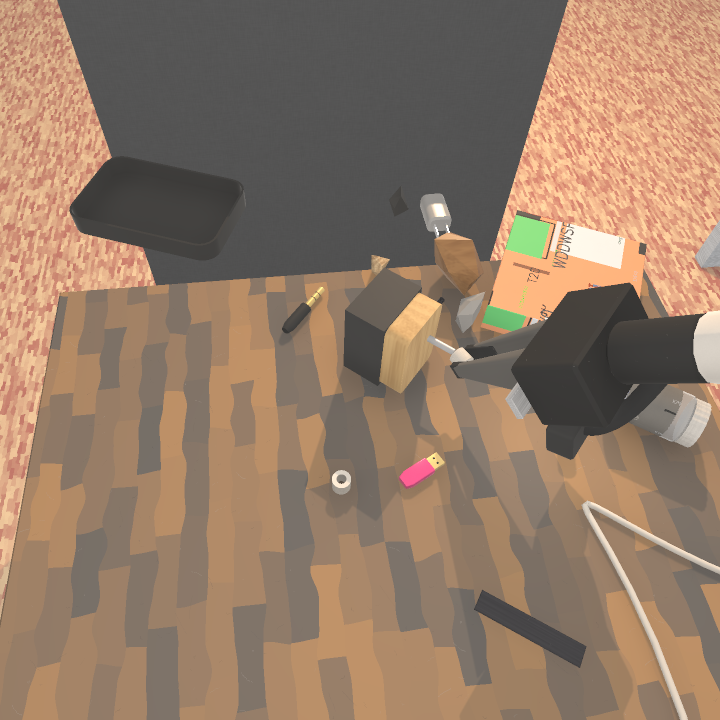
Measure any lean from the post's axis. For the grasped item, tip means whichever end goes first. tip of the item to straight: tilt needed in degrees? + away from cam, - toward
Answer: -11.8°
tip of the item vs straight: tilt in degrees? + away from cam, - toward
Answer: +11.8°
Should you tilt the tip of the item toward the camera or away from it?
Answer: toward
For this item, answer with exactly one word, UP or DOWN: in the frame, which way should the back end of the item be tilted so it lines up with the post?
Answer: UP
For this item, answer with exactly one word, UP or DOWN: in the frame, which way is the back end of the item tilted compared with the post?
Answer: DOWN
